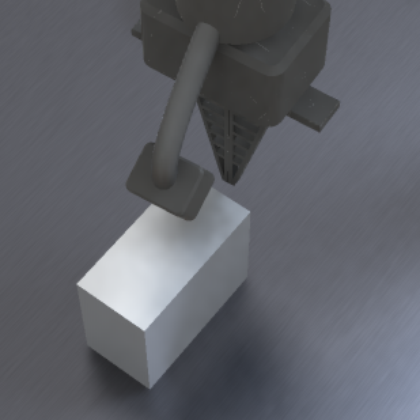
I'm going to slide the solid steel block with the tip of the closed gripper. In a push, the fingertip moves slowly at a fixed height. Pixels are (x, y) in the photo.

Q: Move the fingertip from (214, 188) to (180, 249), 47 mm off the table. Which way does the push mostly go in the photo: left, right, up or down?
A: down

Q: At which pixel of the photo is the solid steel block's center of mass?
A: (166, 280)

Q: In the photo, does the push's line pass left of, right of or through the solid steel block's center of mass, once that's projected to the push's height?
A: Through it

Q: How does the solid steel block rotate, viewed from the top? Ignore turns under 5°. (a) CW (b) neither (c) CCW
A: b
